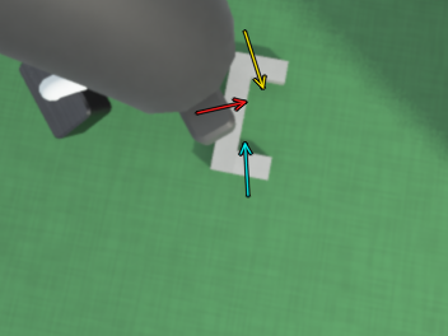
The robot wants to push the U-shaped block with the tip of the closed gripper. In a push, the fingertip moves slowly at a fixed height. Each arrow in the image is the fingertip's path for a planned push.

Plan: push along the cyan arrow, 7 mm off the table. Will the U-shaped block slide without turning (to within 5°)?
Yes.
